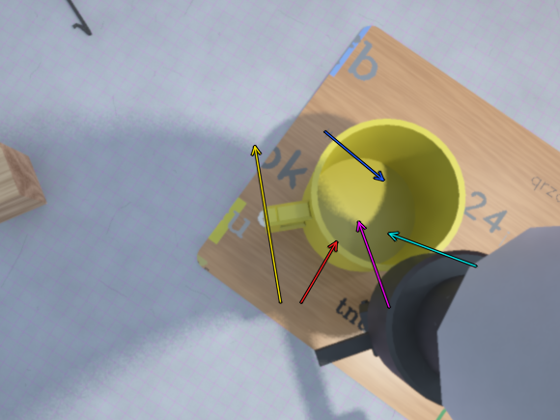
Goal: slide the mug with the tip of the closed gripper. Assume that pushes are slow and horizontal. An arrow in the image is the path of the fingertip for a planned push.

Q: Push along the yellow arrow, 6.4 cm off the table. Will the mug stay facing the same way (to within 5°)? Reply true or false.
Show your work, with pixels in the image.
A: The push goes from [280, 302] to [254, 146].
In the image, it goes mostly up.
The center of mass is at [361, 207]. Projected to the push's height, it's at [370, 200].
The push's line passes left of the center of mass.
Pushing up, left of the center of mass, turns it clockwise.
Answer: false
